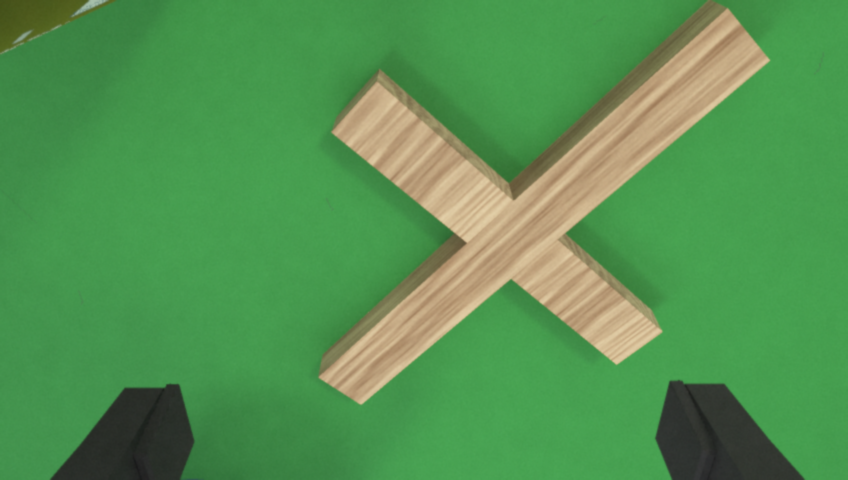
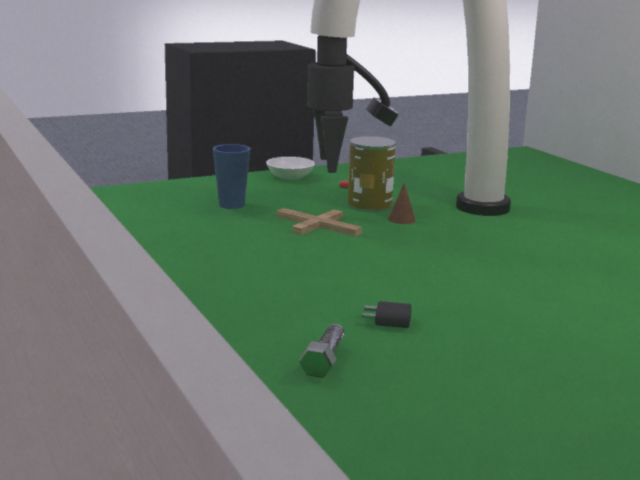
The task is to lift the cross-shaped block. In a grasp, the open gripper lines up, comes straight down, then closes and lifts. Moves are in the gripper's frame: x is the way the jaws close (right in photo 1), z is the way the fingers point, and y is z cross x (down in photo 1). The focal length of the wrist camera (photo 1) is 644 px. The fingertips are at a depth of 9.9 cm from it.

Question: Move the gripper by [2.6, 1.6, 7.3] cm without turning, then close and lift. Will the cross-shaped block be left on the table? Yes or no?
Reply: Yes

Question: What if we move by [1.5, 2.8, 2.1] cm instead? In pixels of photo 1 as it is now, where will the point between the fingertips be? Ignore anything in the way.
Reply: [498, 433]

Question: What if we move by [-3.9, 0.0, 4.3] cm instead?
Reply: [238, 261]

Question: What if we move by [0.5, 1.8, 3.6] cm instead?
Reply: [448, 346]

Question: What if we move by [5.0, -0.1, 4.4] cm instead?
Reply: [657, 251]
